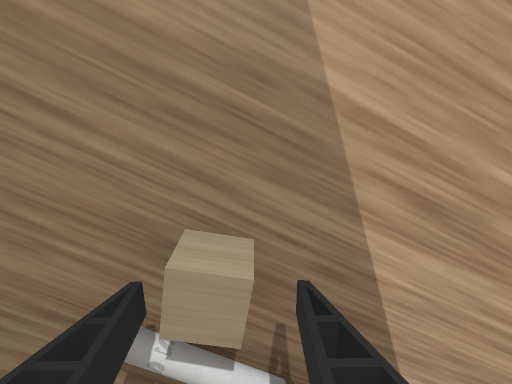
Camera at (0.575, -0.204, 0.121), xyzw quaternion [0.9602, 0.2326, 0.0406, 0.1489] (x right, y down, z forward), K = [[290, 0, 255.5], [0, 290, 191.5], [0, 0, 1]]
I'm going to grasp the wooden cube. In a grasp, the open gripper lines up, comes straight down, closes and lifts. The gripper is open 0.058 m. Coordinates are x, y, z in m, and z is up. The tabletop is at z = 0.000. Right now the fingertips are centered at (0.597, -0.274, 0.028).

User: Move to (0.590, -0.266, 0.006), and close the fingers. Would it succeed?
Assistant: Yes.
